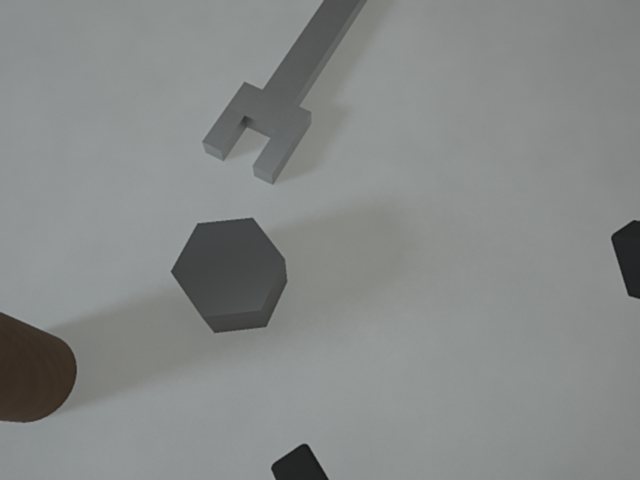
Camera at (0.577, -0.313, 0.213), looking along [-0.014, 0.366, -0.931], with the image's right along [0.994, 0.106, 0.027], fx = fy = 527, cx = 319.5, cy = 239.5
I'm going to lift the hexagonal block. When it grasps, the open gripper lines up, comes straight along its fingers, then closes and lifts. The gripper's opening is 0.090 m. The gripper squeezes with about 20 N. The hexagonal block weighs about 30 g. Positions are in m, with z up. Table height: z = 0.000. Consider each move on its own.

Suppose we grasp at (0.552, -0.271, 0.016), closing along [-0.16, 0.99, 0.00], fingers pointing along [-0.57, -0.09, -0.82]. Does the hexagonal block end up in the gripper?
Yes.

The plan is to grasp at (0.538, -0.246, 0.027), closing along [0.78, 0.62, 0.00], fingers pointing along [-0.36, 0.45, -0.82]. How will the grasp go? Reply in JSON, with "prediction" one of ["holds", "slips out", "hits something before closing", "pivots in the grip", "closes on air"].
{"prediction": "holds"}

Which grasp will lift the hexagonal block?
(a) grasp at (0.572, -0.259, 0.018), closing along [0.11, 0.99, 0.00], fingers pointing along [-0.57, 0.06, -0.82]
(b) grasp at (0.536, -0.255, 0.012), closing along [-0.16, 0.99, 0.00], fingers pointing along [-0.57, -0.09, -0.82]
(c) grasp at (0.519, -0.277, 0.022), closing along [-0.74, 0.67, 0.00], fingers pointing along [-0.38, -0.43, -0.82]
(b)

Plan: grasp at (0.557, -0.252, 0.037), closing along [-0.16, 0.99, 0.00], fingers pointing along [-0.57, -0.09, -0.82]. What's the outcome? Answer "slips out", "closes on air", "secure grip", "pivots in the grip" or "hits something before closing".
closes on air

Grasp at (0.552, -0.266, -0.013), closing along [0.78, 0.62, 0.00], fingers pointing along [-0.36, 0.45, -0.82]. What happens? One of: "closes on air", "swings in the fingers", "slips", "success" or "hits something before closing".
hits something before closing

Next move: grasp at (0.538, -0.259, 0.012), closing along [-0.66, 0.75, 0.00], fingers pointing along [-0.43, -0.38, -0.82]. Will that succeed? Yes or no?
Yes

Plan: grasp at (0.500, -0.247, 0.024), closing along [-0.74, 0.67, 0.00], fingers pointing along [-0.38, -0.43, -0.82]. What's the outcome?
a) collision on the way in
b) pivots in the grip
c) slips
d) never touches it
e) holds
a

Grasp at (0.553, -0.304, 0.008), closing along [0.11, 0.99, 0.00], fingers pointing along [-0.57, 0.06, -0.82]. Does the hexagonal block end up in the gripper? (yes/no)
no
